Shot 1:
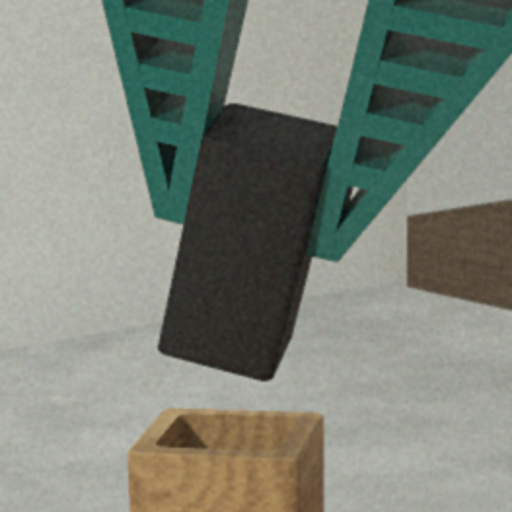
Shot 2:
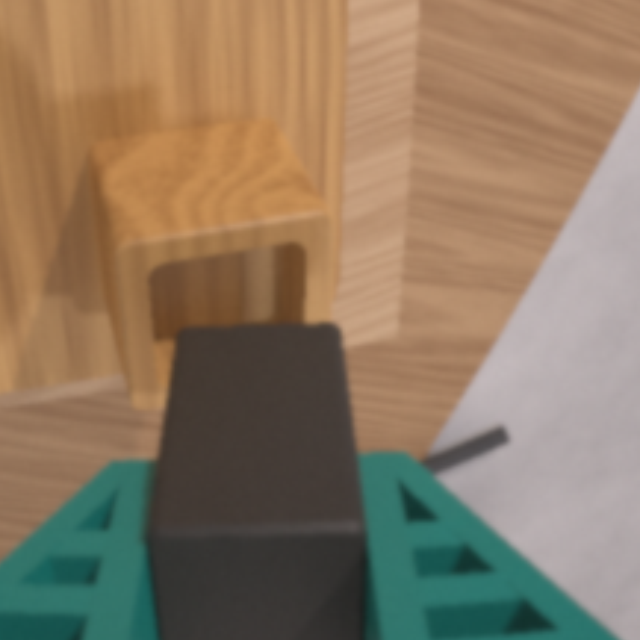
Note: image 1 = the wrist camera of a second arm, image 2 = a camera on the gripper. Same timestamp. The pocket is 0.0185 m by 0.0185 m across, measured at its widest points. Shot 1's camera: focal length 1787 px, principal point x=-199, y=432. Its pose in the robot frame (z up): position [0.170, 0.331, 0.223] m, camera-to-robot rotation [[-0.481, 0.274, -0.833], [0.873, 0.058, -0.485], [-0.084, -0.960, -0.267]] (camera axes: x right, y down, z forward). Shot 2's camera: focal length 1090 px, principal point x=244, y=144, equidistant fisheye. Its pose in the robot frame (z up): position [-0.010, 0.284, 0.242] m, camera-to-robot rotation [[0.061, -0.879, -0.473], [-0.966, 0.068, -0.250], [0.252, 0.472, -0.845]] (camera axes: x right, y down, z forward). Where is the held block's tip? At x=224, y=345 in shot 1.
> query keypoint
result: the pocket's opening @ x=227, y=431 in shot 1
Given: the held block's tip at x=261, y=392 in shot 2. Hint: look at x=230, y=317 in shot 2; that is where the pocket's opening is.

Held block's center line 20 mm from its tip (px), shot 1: x=252, y=224
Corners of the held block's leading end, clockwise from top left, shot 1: x=184, y=310, x=288, y=337, x=267, y=383, x=159, y=353
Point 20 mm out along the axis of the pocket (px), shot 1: x=224, y=302
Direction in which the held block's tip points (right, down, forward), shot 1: [-0.08, 0.85, 0.52]
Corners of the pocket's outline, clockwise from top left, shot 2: x=146, y=265, x=306, y=239, x=304, y=362, x=157, y=389
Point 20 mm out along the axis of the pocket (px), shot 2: x=277, y=433
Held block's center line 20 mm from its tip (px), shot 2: x=260, y=506
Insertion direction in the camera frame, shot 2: [-0.25, -0.47, 0.84]
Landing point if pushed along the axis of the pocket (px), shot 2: x=231, y=318
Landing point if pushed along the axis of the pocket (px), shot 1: x=226, y=431
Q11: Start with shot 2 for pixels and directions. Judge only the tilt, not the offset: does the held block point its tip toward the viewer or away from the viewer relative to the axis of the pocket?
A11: Away
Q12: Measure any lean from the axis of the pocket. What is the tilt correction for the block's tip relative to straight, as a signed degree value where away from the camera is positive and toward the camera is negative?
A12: -14.9°
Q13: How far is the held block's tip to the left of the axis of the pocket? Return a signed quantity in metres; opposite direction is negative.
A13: 0.000
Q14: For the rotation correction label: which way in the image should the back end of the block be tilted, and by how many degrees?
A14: Right, 11.5°
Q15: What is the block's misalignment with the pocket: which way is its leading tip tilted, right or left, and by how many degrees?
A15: Right, 11.5 degrees
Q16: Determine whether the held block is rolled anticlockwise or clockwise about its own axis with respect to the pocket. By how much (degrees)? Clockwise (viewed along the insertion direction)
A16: 0.2 degrees anticlockwise
